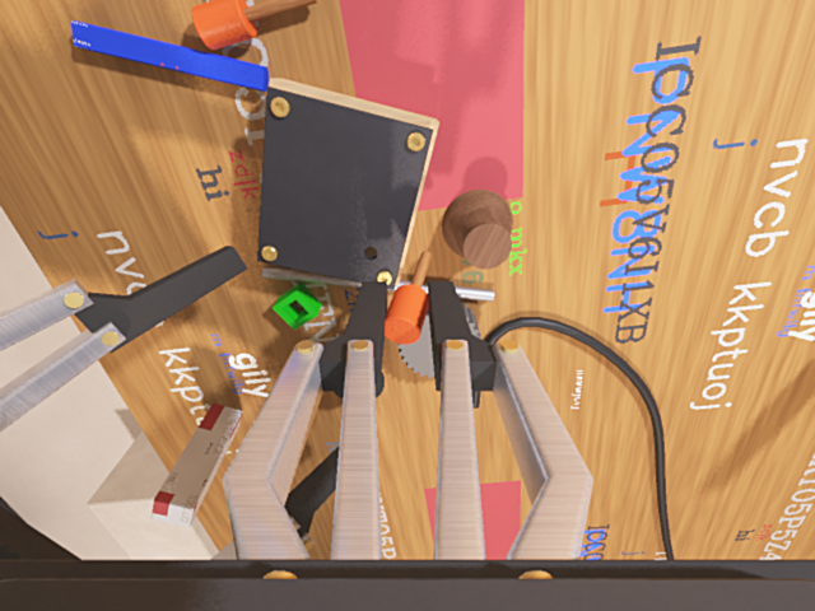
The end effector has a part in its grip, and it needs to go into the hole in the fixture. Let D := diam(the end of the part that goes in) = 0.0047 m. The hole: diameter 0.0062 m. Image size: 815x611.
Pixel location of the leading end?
[426, 255]
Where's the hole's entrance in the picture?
[370, 253]
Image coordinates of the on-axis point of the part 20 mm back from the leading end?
[416, 285]
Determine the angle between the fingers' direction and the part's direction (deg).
21
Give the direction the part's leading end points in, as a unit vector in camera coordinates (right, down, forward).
[0.23, -0.68, 0.70]
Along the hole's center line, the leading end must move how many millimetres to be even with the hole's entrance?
2.9 mm
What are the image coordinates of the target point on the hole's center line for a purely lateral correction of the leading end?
[370, 256]
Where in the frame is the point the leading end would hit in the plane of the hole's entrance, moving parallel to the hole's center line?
[426, 253]
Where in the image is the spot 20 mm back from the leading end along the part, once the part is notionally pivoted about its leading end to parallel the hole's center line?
[428, 275]
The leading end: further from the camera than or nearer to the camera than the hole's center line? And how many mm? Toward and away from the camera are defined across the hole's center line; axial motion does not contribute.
1.8 mm nearer
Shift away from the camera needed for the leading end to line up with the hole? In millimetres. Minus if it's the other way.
1.8
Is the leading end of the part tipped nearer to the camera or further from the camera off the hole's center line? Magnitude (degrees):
16° nearer
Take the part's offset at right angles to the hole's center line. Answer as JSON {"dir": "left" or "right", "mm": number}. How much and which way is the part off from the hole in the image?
{"dir": "right", "mm": 24.0}
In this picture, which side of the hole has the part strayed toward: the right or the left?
It has strayed toward the right.
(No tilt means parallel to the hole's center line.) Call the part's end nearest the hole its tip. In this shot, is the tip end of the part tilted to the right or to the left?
It's tilted to the right.
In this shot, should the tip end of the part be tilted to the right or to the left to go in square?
It should be tilted to the left.
